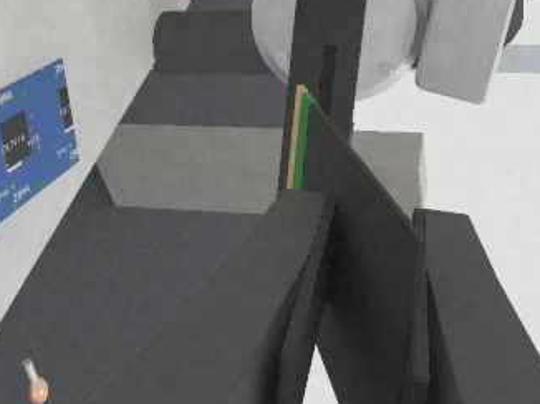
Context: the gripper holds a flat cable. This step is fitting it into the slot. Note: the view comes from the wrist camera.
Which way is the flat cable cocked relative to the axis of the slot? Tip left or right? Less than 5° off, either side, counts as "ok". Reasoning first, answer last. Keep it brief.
Tip at [291, 170]
50 mm back along its center line: [382, 345]
If it were straight, that would be at [242, 347]
The difference has a component of 136.8 px right
At about 9.7 px/mm, that's 136.8 / 9.7 = 14.1 mm
Its rear end leans asin(14.1 / 50) = 16° that way, so its tip points left
Answer: Left
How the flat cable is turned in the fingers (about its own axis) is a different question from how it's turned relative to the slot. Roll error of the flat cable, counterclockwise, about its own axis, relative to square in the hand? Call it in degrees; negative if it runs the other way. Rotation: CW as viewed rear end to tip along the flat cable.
0
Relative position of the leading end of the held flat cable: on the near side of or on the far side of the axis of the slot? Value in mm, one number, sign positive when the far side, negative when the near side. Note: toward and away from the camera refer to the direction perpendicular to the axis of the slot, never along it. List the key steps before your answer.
Tip at [291, 170], slot at [322, 115]
Gap along the axis ≈ 36.5 mm
Pushed straight in, it lands at [308, 110]
Its miss has a component of 1.6 px to the near side
Scale that way ≈ 4.39 px/mm
Offset = 1.6 / 4.39 = 0.4 mm
Answer: -0.4
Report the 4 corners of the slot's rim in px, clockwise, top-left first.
[324, 45], [335, 47], [320, 182], [310, 181]
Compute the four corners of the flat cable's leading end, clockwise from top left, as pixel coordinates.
[296, 86], [303, 86], [286, 251], [280, 251]
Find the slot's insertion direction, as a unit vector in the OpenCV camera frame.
[0.04, -0.20, 0.98]
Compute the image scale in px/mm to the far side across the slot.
4.4
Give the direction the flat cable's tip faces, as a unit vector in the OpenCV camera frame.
[-0.25, -0.21, 0.95]
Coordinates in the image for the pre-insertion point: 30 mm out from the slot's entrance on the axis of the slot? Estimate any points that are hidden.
[313, 163]
